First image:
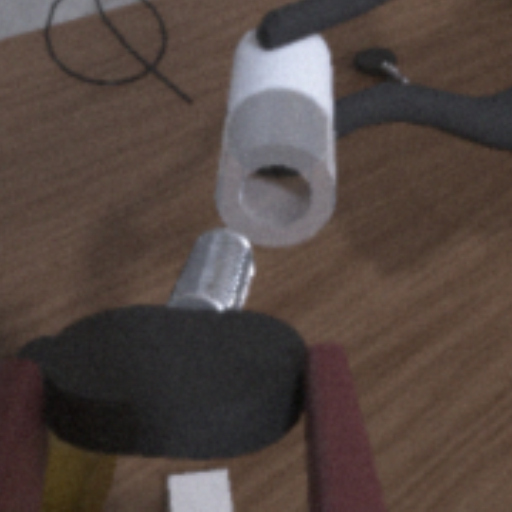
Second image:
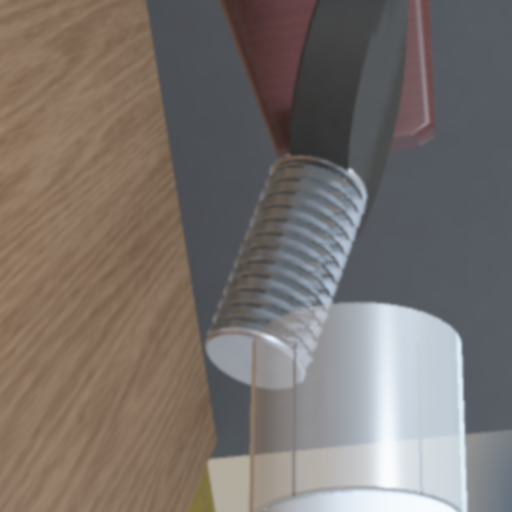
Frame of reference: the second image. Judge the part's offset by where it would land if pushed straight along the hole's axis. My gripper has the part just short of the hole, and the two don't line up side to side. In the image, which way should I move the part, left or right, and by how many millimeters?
Right, 7 mm
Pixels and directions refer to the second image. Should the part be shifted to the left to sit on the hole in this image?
No
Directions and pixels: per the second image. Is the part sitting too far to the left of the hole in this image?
Yes
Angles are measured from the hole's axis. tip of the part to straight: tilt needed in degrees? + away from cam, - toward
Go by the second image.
+5°
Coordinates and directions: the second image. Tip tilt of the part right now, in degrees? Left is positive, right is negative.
+17°
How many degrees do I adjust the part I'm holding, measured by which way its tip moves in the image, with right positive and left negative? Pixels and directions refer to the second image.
17°
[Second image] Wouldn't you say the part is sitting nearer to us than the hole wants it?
No
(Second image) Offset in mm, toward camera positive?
-7 mm
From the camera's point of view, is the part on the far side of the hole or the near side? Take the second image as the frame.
The far side
